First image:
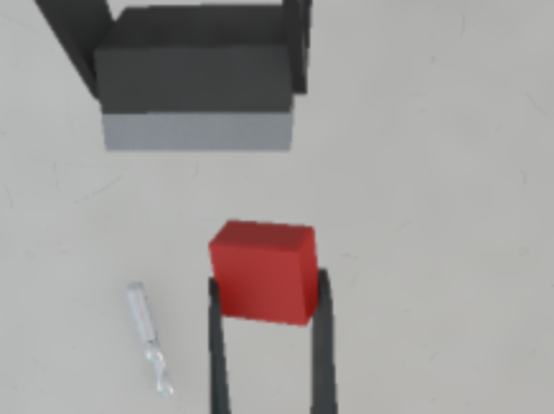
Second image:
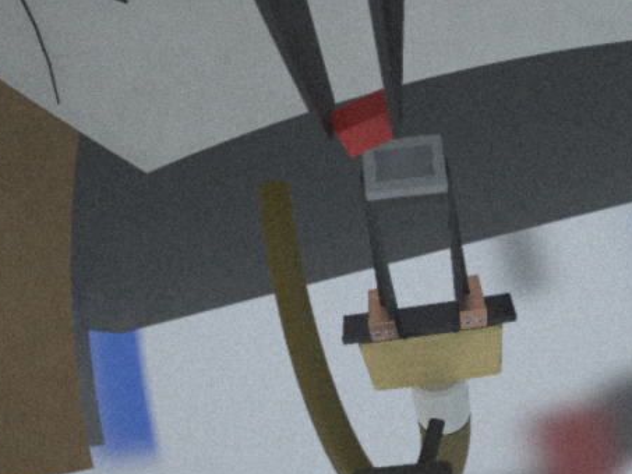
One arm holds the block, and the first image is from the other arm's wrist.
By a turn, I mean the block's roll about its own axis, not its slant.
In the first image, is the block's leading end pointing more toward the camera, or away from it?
toward

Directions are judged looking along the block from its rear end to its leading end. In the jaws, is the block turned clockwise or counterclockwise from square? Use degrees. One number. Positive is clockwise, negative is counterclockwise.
-26

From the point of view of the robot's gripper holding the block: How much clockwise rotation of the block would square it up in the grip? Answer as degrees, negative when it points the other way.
26

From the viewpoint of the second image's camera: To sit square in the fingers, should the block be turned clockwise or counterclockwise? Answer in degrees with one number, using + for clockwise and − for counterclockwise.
26
